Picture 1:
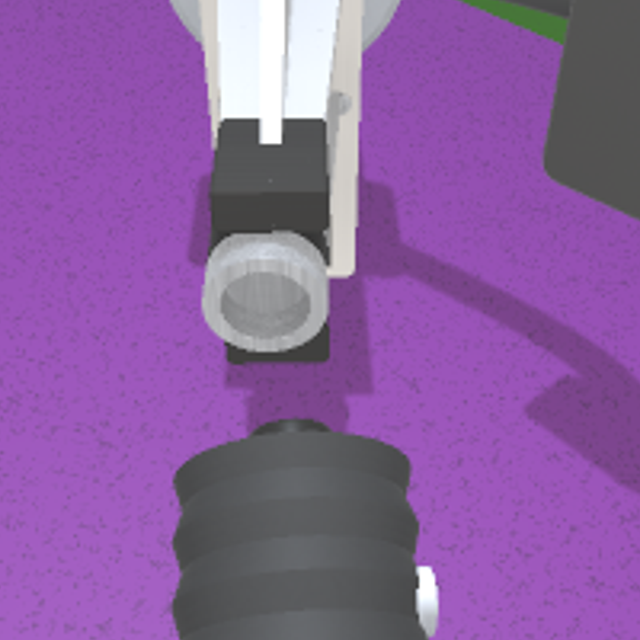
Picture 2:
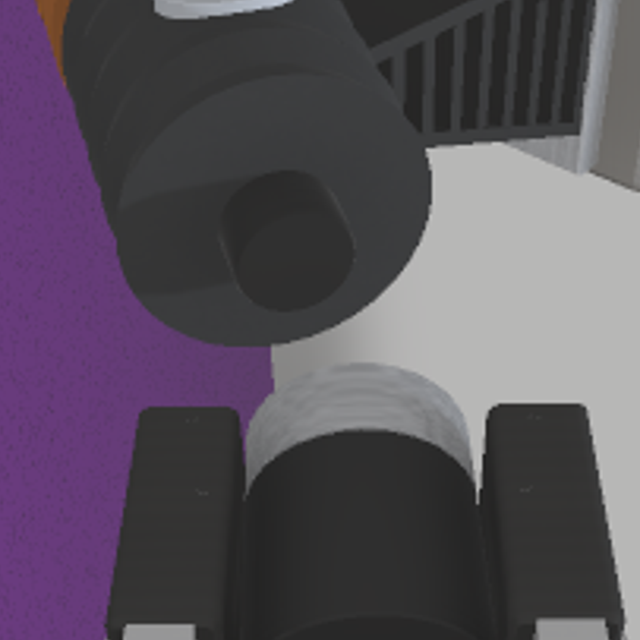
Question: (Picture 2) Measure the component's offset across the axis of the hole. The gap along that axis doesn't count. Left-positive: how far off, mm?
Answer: 4.7 mm

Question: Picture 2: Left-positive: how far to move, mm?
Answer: -4.7 mm

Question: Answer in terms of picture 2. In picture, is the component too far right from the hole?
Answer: No

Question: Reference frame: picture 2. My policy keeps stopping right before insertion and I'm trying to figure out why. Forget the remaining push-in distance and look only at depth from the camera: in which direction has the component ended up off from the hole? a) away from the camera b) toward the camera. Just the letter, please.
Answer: b

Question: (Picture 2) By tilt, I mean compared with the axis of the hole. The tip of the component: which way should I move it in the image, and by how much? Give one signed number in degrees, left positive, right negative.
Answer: 15.1°

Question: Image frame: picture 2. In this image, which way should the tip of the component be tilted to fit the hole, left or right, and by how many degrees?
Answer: Left, 15.1 degrees

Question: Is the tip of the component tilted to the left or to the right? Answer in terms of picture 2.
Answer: The tip is tilted to the right.

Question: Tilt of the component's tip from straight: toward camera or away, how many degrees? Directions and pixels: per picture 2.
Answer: Away, 2.9°
